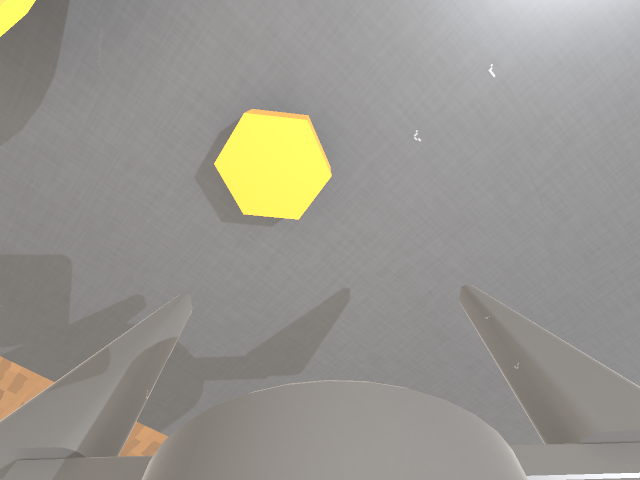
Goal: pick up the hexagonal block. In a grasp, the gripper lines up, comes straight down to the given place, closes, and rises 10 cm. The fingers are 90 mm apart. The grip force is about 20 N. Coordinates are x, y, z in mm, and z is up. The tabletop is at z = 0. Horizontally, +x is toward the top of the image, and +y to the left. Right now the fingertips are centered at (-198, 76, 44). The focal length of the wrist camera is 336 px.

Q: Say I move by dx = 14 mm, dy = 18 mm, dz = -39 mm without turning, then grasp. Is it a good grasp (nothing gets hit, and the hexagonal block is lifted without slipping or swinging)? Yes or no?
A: No
